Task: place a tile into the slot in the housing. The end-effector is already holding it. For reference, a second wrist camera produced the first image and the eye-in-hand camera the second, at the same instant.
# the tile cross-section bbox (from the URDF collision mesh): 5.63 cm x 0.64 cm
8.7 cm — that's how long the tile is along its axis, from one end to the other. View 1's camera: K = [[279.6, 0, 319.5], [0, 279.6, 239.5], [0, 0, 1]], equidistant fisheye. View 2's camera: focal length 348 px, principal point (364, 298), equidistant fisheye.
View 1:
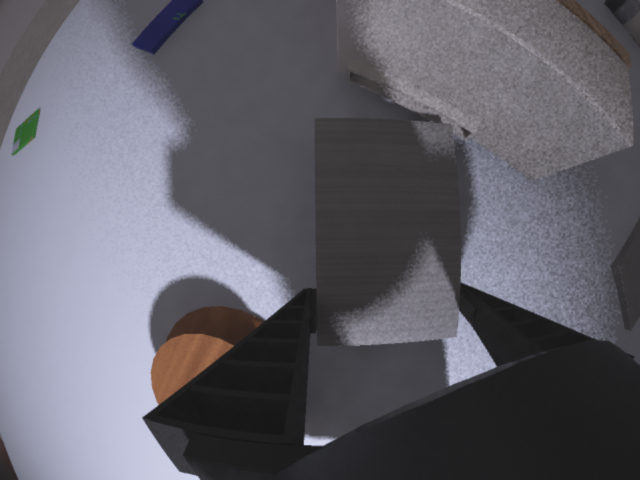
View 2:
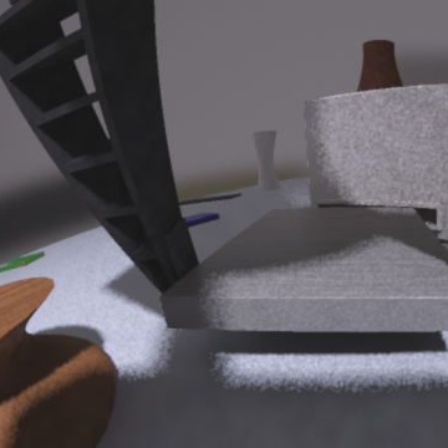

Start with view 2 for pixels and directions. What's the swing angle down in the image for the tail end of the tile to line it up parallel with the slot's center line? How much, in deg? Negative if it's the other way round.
-10
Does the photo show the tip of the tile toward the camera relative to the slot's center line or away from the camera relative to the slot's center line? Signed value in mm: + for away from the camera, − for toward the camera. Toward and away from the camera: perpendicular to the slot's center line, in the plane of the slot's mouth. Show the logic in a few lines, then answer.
View 2: tip at (342, 215), slot at (372, 213)
View 1: tip at (385, 121), slot at (410, 103)
Let g be the gap along the axis, d the offset away from view 2's camera, and s the offset downward in view 2
s ≈ -3.5 mm
In view 2 it looks 11.5 mm out along the axis: 0.48 g + 0.88 d + 0.02 s = 11.5
In view 1 it looks 11.6 mm out along the axis: 0.84 g + 0.17 d + 0.51 s = 11.6
Solving: g = 14.9 mm, d = 5.0 mm
So: 5.0
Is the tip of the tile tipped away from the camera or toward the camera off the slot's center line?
away
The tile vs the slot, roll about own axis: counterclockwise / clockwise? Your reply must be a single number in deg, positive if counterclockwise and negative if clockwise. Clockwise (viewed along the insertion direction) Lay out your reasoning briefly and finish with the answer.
Across its tip, its midline runs from (273, 216) to (412, 215)
Matched to the slot, that would run from (273, 220) to (412, 212)
So it's rolled about 3° clockwise
So: -3
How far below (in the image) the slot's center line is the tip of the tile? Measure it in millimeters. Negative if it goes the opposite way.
-3.5
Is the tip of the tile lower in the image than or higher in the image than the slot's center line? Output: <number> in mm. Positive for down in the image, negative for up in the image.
-3.5
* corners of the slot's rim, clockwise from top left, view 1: (350, 71), (471, 132), (465, 138), (349, 80)
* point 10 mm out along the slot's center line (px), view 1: (402, 121)
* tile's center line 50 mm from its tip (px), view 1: (390, 247)
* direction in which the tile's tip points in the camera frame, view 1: [-0.01, -1.00, 0.01]
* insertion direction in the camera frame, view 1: [0.46, -0.89, -0.01]
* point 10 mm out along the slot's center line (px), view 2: (361, 217)
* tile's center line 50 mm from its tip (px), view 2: (330, 250)
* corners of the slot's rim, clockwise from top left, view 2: (317, 203), (437, 208), (436, 226), (318, 218)
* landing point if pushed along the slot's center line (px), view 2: (360, 209)
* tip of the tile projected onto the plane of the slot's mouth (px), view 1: (398, 95)
